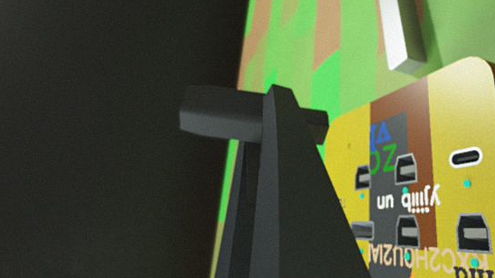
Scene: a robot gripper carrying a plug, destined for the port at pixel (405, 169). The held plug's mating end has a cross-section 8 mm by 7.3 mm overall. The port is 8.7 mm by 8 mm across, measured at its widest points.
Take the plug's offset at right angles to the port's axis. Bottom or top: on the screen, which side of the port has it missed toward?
top
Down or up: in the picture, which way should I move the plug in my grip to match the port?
down
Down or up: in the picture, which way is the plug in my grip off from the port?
up
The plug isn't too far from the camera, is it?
No, it isn't.
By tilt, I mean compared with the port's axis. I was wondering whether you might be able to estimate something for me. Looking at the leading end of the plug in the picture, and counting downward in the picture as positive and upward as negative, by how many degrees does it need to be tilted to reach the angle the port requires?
+6.0°
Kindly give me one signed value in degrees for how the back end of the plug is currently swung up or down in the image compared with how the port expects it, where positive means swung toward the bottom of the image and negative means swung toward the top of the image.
+6.0°
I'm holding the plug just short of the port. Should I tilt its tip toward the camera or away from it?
Away from the camera.
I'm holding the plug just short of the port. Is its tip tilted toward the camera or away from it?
Toward the camera.
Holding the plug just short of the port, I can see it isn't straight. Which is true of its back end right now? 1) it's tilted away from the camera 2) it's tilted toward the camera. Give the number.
1
